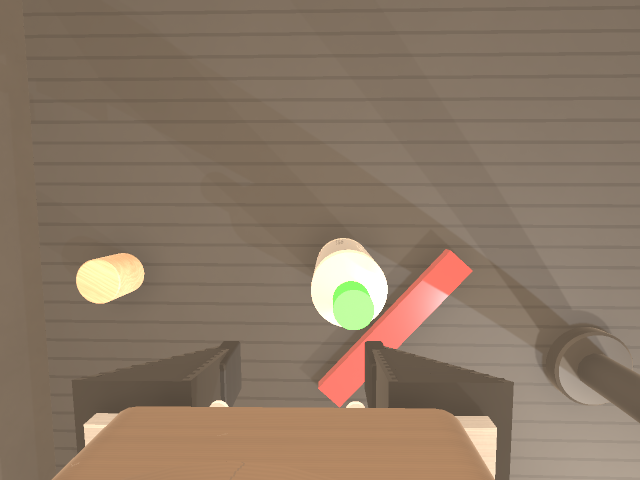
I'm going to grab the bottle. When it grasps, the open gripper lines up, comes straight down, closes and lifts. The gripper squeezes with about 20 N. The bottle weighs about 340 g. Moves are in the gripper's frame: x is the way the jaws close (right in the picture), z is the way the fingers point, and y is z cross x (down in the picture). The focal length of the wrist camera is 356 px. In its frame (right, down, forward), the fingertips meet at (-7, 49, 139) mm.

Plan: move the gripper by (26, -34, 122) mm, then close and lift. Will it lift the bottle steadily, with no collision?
No

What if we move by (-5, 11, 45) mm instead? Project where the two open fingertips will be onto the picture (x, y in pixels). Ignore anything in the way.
(254, 347) and (346, 347)

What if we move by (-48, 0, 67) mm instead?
(188, 313) and (270, 313)

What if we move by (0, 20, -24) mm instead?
(225, 457) and (371, 458)

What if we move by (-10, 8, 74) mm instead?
(256, 322) and (336, 322)

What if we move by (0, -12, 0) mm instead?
(240, 335) and (364, 335)

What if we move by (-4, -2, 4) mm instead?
(233, 356) and (353, 356)

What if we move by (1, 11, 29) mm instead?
(259, 359) and (360, 360)
